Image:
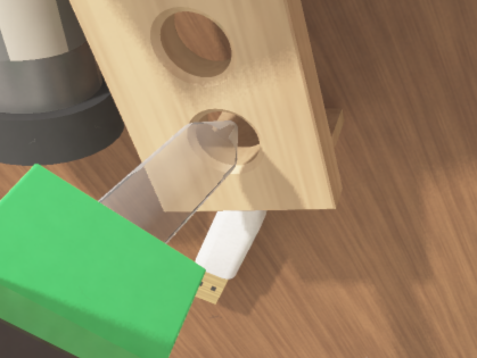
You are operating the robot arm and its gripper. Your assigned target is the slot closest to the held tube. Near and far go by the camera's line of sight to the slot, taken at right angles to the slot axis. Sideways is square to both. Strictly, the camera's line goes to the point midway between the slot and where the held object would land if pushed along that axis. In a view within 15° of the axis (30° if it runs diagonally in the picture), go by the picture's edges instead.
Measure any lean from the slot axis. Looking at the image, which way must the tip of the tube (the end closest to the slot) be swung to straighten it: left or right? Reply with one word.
left

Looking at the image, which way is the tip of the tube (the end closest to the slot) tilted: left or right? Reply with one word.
right

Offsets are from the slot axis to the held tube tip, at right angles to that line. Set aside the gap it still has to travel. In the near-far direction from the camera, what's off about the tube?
It's too near the camera.
